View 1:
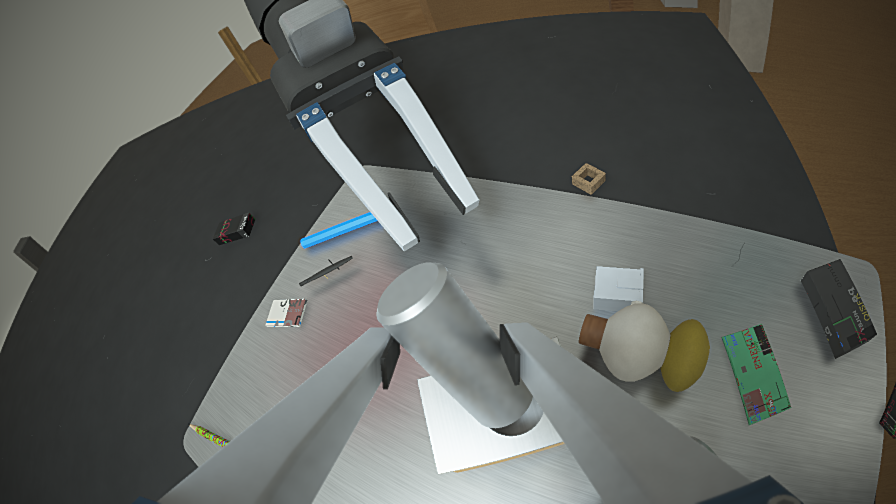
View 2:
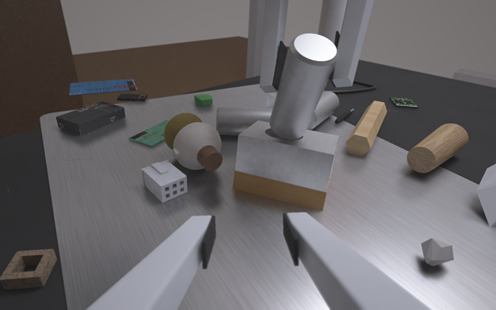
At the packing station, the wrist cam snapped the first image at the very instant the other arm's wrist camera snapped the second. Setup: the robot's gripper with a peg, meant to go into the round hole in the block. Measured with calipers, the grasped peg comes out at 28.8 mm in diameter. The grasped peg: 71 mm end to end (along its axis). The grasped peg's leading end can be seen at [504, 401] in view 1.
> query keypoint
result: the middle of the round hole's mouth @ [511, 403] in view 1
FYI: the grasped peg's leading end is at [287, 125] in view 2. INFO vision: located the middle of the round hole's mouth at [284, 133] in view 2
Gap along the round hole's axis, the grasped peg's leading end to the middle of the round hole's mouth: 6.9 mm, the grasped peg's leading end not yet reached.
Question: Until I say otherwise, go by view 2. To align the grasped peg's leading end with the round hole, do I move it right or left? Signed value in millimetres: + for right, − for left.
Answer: -1.8
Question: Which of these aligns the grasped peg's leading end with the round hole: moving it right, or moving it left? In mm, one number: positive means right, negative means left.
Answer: -1.8
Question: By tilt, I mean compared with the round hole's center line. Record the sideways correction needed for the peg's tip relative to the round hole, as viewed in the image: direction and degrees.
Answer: Right, 7°
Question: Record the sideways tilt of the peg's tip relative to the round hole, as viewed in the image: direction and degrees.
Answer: Left, 7°
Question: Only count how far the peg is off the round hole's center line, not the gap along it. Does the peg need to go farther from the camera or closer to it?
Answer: Farther from the camera, by 1.4 mm.
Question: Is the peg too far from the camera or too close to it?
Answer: Too close to the camera, by 1.4 mm.
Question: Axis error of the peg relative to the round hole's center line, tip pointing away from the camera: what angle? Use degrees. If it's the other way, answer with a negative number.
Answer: +33
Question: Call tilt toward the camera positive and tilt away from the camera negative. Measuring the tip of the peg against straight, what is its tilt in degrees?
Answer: -33°
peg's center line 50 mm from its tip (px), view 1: [442, 329]
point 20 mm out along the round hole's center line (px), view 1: [506, 398]
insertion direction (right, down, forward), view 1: [0.26, 0.46, 0.85]
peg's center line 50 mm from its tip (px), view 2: [305, 75]
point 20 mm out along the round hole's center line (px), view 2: [287, 108]
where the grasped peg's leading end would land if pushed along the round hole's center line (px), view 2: [286, 134]
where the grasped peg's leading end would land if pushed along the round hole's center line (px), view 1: [506, 402]
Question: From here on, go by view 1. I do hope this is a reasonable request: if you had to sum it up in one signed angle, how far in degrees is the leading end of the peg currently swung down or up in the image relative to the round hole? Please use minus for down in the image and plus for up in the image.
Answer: -26°
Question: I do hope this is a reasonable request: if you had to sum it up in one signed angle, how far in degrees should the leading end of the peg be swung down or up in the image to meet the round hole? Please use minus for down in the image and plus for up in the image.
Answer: +26°
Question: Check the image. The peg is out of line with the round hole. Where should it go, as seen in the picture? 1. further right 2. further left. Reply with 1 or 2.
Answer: 1
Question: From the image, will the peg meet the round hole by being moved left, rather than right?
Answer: No
